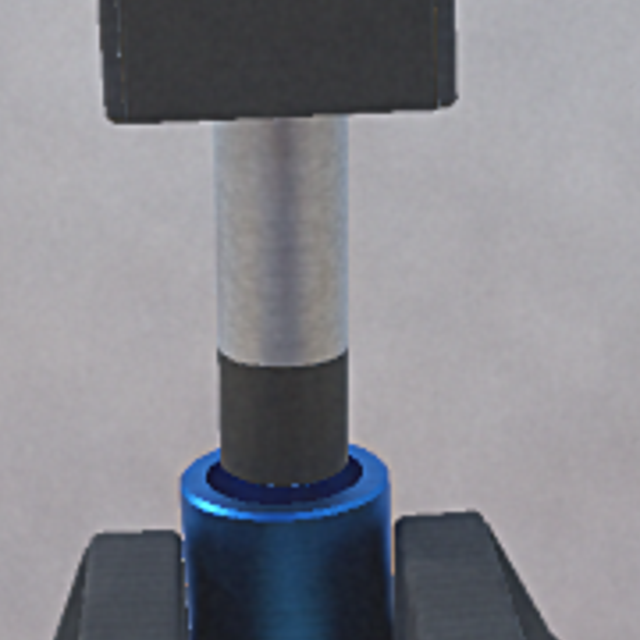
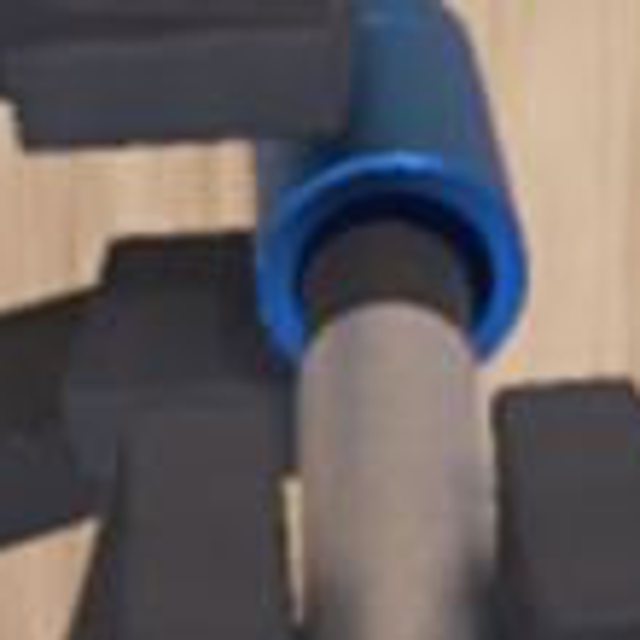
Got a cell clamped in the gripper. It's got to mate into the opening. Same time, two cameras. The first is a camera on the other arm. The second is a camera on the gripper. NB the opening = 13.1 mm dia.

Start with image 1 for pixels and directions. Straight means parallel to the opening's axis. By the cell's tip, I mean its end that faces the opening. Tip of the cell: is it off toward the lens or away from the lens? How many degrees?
Away from the lens, 2°
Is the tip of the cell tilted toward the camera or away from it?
away
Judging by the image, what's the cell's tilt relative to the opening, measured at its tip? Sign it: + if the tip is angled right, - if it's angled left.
-2°
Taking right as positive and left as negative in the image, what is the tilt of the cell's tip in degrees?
-2°
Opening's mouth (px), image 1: [284, 472]
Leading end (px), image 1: [284, 462]
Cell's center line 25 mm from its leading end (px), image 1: [280, 166]
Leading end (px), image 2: [384, 293]
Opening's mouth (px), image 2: [394, 282]
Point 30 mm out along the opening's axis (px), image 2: [433, 543]
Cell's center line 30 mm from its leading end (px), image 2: [399, 574]
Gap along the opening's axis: 1.2 mm
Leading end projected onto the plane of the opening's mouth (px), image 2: [382, 284]
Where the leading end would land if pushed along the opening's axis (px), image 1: [284, 476]
